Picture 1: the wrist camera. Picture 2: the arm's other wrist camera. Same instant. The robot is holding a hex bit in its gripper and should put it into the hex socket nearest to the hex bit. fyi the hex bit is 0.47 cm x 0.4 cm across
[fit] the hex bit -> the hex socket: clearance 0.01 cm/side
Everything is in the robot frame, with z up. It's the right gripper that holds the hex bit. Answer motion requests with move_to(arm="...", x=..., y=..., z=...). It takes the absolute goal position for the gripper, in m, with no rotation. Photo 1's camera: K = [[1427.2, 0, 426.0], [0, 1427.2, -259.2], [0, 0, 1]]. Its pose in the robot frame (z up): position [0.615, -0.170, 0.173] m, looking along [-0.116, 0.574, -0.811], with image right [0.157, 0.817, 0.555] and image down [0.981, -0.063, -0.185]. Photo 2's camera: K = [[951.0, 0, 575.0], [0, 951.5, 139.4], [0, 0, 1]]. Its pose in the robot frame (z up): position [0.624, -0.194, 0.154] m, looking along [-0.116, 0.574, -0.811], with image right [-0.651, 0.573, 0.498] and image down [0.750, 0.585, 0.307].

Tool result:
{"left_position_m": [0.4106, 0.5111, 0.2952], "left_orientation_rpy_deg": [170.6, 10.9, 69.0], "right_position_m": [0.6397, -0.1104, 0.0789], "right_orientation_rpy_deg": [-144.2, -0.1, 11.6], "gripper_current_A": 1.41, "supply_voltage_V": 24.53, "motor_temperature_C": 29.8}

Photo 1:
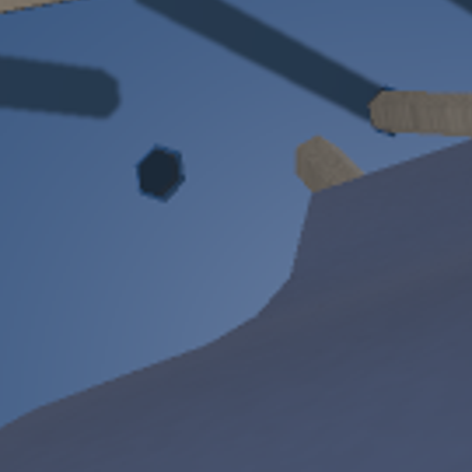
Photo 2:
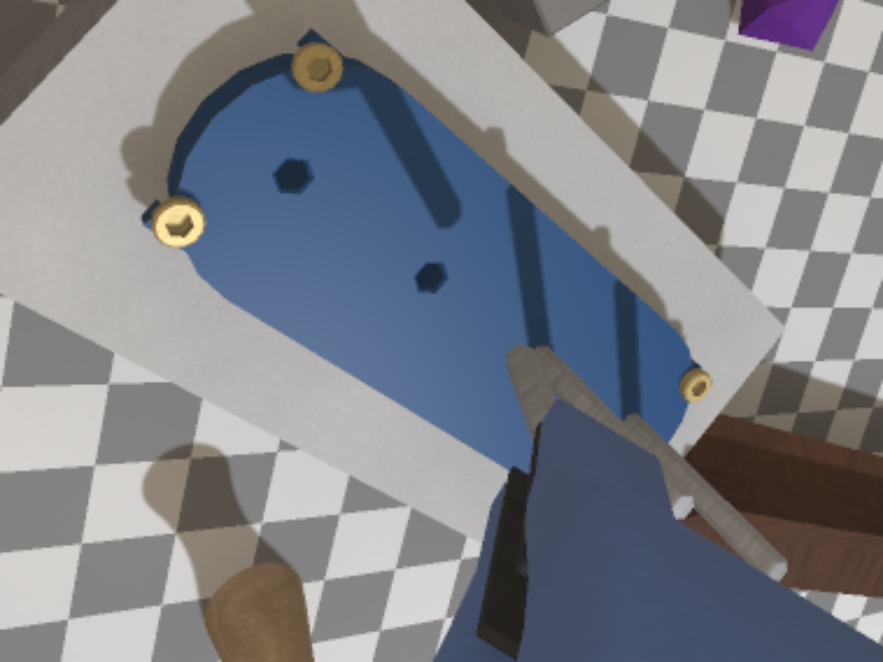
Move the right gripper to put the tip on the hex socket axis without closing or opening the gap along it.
move_to(arm="right", x=0.6403, y=-0.1182, z=0.0789)
